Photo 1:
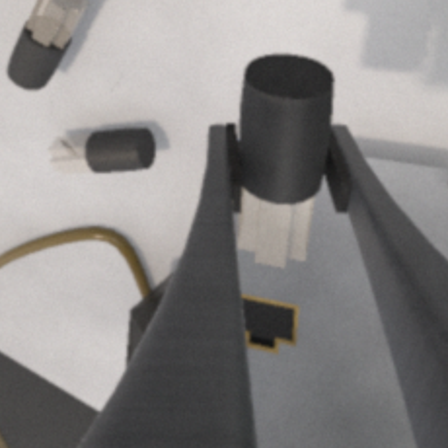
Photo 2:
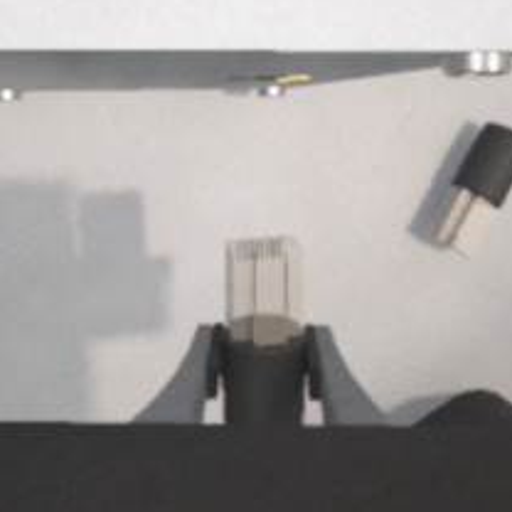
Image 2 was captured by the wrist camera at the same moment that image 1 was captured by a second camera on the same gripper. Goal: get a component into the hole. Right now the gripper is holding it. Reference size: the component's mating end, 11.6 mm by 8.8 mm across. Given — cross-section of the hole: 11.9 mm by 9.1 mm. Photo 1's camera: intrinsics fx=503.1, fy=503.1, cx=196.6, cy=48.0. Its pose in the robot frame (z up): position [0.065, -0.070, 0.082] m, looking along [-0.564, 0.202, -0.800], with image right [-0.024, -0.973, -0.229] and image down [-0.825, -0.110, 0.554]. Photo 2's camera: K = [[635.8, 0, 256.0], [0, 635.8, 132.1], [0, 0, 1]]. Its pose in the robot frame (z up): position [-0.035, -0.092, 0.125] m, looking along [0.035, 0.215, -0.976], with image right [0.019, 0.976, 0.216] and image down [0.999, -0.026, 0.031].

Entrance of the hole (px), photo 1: [264, 318]
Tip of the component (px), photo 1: [272, 240]
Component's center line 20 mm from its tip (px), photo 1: [281, 151]
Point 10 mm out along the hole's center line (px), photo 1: [267, 291]
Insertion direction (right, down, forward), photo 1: [0.02, 0.83, 0.56]
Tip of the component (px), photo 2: [264, 242]
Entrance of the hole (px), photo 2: [261, 78]
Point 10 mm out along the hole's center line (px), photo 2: [262, 140]
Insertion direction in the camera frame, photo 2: [-0.02, -1.00, -0.04]
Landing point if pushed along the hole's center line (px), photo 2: [261, 78]
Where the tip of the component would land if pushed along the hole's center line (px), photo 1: [264, 318]
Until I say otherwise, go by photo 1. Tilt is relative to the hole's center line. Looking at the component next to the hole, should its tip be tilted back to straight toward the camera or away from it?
Its tip should be tilted back away from the camera.
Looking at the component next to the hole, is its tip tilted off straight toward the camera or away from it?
Its tip is tilted off toward the camera.
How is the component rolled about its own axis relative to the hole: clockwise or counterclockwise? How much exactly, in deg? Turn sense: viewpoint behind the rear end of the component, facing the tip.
0 degrees
